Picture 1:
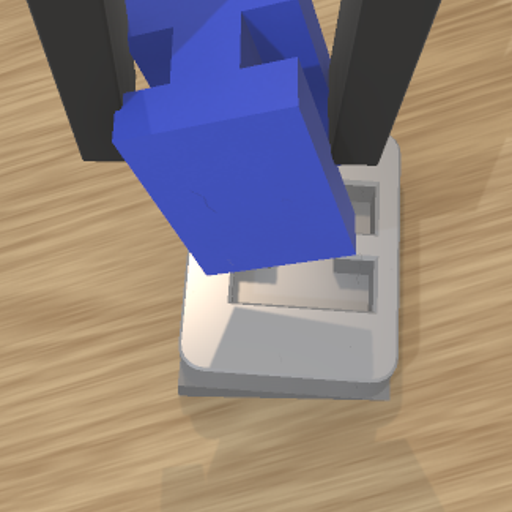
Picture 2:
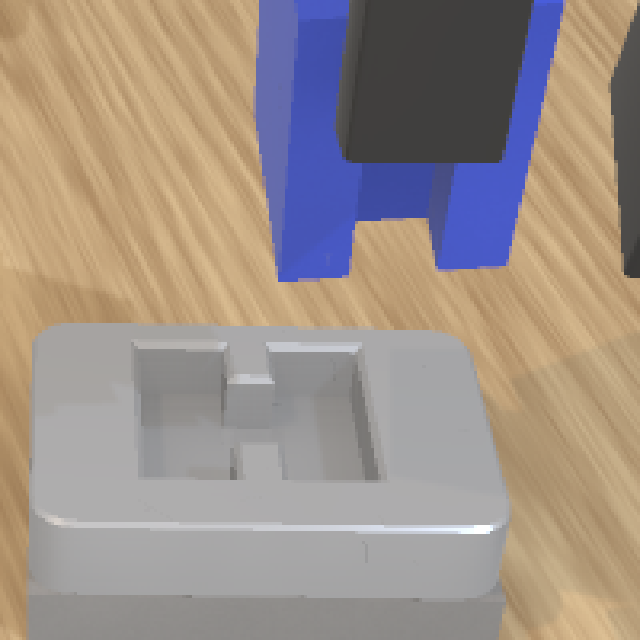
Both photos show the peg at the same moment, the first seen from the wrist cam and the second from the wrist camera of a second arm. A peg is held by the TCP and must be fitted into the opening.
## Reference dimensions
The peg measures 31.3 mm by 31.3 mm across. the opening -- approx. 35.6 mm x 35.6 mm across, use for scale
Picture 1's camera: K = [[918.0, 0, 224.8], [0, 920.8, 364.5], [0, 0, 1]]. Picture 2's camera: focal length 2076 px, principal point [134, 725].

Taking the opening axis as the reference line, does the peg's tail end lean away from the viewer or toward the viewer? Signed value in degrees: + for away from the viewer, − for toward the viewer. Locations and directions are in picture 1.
2
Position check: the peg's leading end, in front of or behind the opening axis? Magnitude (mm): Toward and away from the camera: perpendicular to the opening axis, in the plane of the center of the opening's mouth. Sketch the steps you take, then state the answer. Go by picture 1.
Picture 1: leading end at [279, 200], opening at [305, 241]
Picture 2: leading end at [377, 186], opening at [254, 408]
Let g be the gap along the axis, d the offset away from picture 1's camera, and s the offset to the right in picture 1
s ≈ -7.3 mm
In picture 1 it looks 7.4 mm out along the axis: 0.46 g + 0.89 d + 0.03 s = 7.4
In picture 2 it looks 31.9 mm out along the axis: 0.83 g - 0.02 d + 0.56 s = 31.9
Solving: g = 43.0 mm, d = -13.7 mm
So: 13.7 mm in front
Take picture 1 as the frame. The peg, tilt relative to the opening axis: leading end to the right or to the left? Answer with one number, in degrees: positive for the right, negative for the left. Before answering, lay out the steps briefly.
Leading end at [279, 200]
30 mm back along its center line: [235, 109]
If it were straight, that would be at [289, 115]
The difference has a component of 55.0 px to the left
At about 5.58 px/mm, that's 55.0 / 5.58 = 9.9 mm
Its tail end leans asin(9.9 / 30) = 19° that way, so its leading end points to the right
So: 19
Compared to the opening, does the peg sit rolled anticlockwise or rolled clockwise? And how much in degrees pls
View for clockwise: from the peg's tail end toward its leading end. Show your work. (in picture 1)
Across its leading end, its midline runs from [209, 211] to [354, 188]
Matched to the opening, that would run from [209, 208] to [354, 191]
So it's rolled about 3° anticlockwise
So: 3° anticlockwise
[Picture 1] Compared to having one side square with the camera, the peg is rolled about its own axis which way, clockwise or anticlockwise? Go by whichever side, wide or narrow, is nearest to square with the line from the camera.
Clockwise
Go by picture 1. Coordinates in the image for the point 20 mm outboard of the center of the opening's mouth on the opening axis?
[312, 202]
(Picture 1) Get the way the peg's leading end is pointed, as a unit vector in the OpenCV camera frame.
[0.32, 0.39, 0.87]
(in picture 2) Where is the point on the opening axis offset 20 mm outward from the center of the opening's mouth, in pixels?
[265, 297]
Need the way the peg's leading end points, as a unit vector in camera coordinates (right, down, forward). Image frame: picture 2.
[0.01, 0.47, 0.88]
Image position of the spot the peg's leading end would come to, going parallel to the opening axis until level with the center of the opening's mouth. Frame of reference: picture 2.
[343, 441]
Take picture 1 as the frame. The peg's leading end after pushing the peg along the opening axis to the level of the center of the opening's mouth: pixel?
[269, 285]
